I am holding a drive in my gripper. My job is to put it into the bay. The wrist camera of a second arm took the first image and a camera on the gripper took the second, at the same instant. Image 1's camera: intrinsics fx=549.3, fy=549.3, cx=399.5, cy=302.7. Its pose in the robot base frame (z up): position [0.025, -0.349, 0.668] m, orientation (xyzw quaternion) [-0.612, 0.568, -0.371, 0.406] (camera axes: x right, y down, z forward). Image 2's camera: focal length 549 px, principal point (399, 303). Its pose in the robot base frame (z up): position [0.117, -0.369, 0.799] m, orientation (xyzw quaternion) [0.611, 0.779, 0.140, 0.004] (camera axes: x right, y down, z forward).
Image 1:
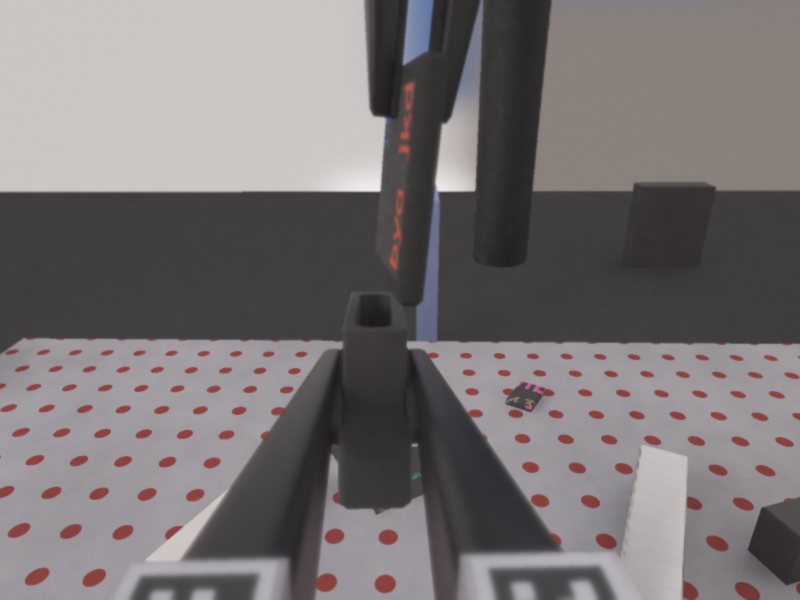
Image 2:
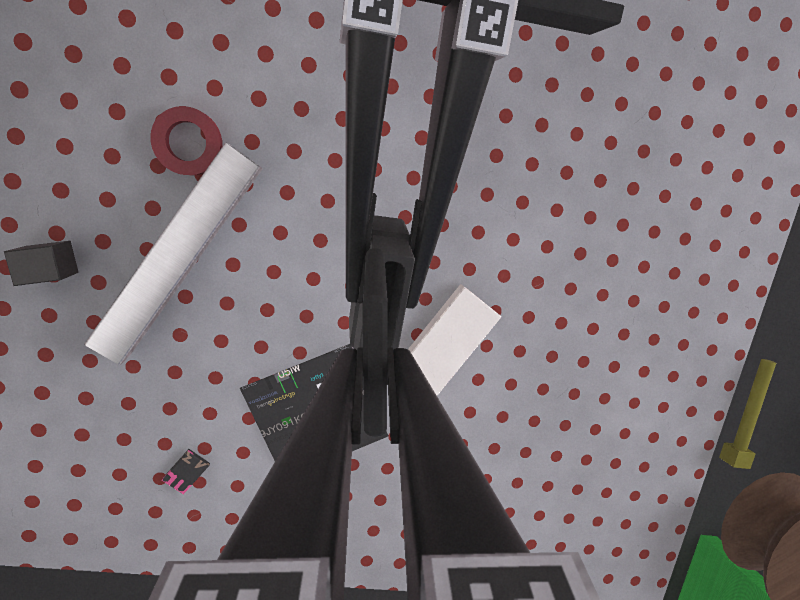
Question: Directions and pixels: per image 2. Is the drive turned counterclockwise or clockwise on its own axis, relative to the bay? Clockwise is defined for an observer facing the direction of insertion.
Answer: counterclockwise
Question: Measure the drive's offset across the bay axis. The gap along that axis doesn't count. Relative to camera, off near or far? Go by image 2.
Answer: Near
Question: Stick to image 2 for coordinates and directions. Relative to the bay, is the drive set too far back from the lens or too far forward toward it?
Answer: Too far forward toward the lens, 9.2 mm.
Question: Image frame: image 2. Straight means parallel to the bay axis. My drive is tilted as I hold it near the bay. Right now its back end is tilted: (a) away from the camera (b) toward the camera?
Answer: b
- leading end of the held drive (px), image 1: (395, 284)
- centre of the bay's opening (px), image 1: (375, 307)
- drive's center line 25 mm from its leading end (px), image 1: (404, 183)
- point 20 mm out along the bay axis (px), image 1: (375, 232)
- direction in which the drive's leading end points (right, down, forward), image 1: [-0.09, 0.96, 0.28]
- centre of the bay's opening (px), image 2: (384, 317)
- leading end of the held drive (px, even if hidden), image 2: (375, 304)
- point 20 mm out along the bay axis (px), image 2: (389, 344)
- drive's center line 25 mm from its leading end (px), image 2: (375, 331)
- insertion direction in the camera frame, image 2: [-0.11, -0.41, 0.90]
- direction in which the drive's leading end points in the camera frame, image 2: [-0.04, -0.32, 0.94]
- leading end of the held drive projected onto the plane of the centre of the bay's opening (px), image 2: (373, 295)
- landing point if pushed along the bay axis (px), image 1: (394, 314)
